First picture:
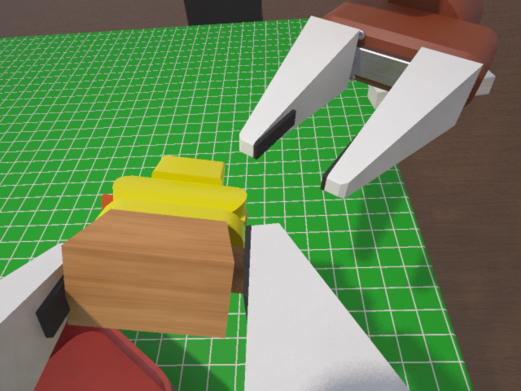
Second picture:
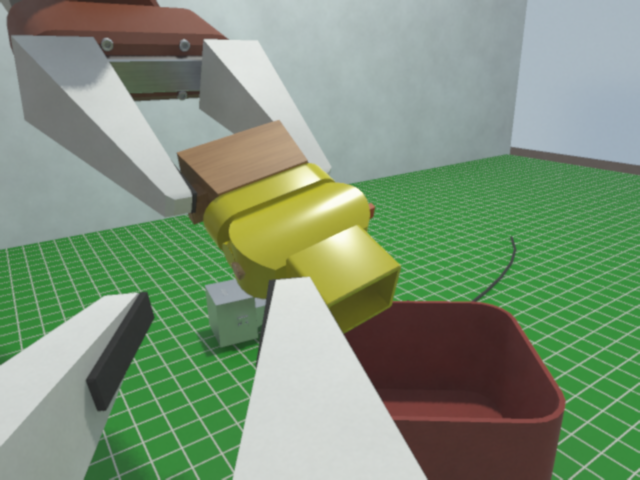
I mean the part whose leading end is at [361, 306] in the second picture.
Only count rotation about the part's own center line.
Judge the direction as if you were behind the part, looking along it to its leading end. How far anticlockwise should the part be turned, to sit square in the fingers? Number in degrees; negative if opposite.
13
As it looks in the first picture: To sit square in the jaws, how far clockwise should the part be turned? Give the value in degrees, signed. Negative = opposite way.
-13
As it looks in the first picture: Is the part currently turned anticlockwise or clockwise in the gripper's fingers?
clockwise
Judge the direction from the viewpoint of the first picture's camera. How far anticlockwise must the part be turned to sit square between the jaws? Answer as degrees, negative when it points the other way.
13
